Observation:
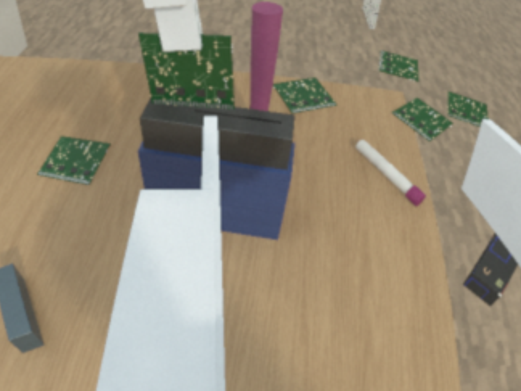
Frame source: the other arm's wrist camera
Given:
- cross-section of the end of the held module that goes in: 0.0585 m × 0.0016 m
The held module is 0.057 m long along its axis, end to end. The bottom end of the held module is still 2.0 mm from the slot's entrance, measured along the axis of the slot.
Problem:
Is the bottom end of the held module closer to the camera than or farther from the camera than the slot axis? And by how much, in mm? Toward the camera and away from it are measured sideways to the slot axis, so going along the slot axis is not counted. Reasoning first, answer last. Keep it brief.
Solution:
Lower end at (192, 105), slot at (237, 116)
Gap along the axis ≈ 2.0 mm
Pushed straight in, it lands at (192, 108)
Its miss has a component of 8.1 px farther from the camera
Scale that way ≈ 0.93 px/mm
Offset = 8.1 / 0.93 = 8.7 mm
=> farther, 8.7 mm

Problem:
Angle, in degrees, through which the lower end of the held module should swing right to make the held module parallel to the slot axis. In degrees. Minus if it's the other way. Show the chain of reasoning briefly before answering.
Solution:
Lower end at (192, 105)
30 mm back along its center line: (187, 70)
If it were straight, that would be at (191, 69)
The difference has a component of 3.2 px left
At about 1.56 px/mm, that's 3.2 / 1.56 = 2.1 mm
Its rear end leans asin(2.1 / 30) = 4° that way, so its lower end points right
=> -4

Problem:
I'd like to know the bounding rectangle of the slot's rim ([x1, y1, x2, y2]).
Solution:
[194, 109, 281, 123]

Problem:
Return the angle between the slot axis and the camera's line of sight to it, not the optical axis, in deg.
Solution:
50°

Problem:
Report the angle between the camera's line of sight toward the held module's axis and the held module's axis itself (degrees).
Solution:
50°
